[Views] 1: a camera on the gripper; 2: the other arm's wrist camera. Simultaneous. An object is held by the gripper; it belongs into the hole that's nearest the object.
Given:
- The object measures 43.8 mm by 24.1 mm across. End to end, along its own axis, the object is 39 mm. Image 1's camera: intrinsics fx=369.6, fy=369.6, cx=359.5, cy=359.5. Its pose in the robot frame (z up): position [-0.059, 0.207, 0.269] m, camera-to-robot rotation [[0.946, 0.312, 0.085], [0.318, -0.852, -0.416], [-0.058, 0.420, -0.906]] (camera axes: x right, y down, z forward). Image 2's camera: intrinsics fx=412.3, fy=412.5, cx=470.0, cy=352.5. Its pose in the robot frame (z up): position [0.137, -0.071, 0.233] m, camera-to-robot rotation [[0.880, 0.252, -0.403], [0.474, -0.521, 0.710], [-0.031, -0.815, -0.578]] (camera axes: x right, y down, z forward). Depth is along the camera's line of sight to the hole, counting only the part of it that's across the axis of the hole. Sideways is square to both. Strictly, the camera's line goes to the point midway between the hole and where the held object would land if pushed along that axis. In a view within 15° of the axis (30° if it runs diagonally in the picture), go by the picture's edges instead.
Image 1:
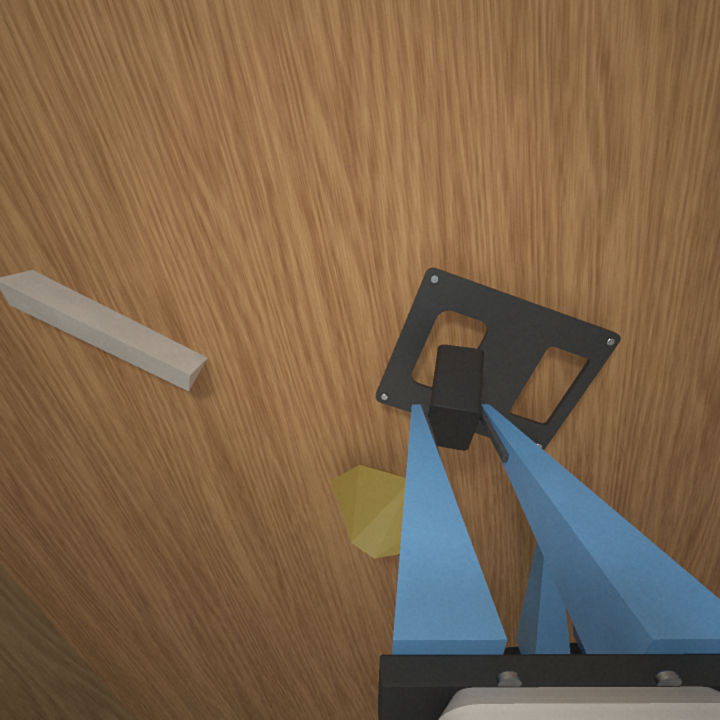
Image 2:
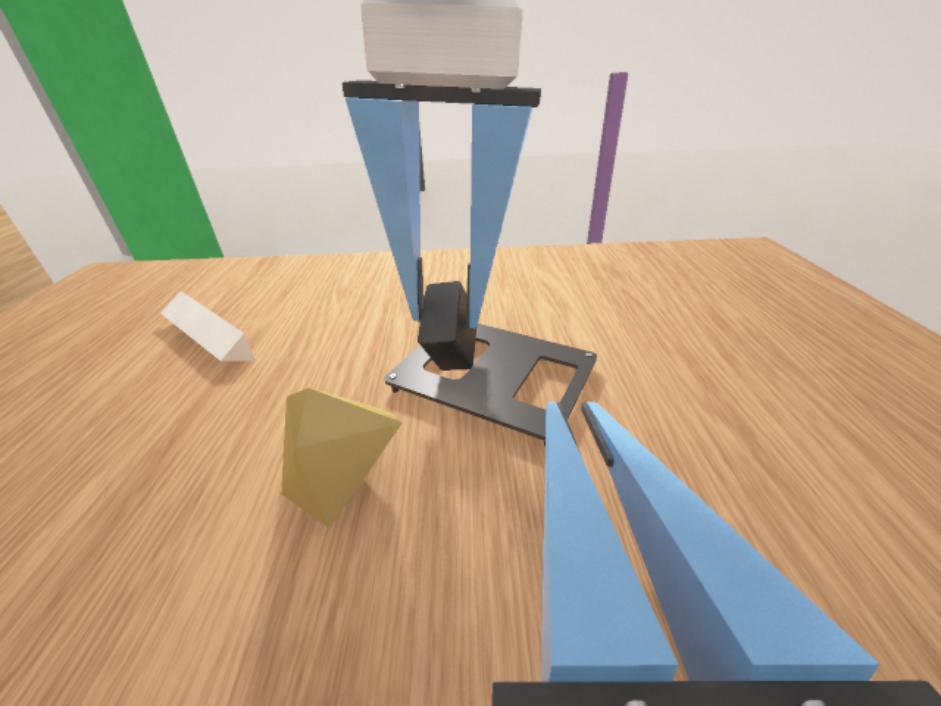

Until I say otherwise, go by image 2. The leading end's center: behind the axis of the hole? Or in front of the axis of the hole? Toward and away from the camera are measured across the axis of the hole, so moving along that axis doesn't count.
in front

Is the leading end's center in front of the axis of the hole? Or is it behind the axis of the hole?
in front

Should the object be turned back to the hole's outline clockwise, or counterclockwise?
clockwise

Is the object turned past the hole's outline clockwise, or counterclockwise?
counterclockwise

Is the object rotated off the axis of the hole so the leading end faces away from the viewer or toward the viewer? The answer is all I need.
away

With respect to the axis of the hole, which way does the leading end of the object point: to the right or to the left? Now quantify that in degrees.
16° right

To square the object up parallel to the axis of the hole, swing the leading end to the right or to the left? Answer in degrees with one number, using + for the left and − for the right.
16

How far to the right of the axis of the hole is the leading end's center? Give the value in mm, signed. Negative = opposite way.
2
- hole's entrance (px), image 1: [448, 354]
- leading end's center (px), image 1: [456, 370]
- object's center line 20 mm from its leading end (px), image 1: [453, 399]
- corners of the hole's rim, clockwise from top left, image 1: [441, 307], [492, 325], [454, 396], [408, 381]
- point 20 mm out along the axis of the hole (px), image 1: [454, 369]
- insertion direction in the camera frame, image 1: [0.06, -0.42, 0.91]
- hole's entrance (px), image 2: [457, 354]
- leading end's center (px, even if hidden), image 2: [459, 341]
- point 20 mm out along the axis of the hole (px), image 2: [456, 331]
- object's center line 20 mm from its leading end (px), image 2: [449, 326]
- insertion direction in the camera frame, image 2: [0.03, 0.82, 0.58]
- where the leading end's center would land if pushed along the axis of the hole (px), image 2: [460, 357]
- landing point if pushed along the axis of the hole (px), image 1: [452, 359]
